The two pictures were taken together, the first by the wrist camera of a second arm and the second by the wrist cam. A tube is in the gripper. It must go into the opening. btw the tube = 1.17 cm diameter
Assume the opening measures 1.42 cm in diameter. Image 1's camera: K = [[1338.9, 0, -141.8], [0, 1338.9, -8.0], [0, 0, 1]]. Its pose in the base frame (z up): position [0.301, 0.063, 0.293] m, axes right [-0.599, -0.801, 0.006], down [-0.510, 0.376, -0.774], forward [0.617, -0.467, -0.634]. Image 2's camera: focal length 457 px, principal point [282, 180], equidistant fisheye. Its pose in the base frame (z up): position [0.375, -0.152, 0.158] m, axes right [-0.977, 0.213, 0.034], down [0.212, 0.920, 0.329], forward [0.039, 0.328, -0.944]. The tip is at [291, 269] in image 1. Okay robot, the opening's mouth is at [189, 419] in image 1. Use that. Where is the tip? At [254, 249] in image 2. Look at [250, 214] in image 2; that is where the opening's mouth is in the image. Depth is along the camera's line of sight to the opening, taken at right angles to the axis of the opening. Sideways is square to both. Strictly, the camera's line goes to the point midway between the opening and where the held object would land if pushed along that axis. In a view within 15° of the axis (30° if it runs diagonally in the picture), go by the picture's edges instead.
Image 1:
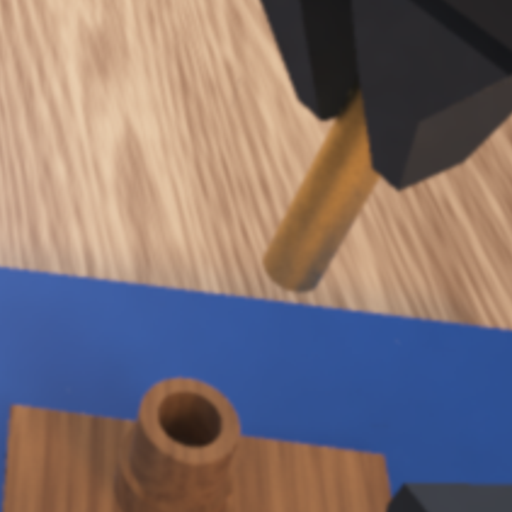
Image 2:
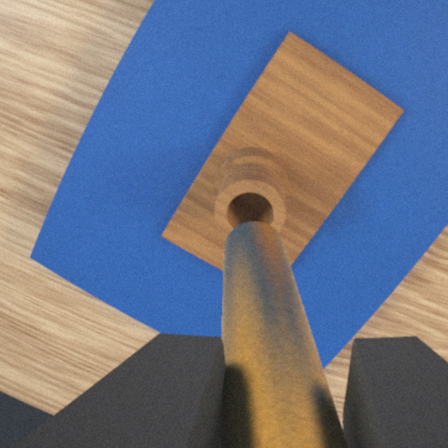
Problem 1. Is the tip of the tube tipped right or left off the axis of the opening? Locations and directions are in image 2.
left
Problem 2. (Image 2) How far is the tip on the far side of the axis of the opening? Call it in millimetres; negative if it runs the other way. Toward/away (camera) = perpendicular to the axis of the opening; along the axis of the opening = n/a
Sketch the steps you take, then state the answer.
Image 2: tip at [254, 249], opening at [250, 214]
Image 1: tip at [291, 269], opening at [189, 419]
Let g be the gap along the axis, d the offset away from image 2's camera, and s the offset to the right in image 2
s ≈ 1.5 mm
In image 2 it looks 6.8 mm out along the axis: 0.4 g + 0.92 d - 0.01 s = 6.8
In image 1 it looks 34.6 mm out along the axis: 0.58 g - 0.56 d - 0.59 s = 34.6
Solving: g = 48.1 mm, d = -13.5 mm
=> -13.5
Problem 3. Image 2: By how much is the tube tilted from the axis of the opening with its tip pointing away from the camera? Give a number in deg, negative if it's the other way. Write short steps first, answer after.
If it were straight, the tube would be seen about 28° from end-on
It's seen about 22° from end-on
Its rear end leans 28 - 22 = 6° towards the camera, so its tip points away from the camera
=> 6
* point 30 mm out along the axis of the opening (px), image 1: [213, 336]
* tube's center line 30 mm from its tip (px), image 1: [345, 169]
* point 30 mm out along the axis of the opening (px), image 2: [246, 263]
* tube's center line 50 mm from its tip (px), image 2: [281, 436]
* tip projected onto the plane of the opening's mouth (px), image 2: [257, 172]
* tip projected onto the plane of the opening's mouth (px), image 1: [245, 406]
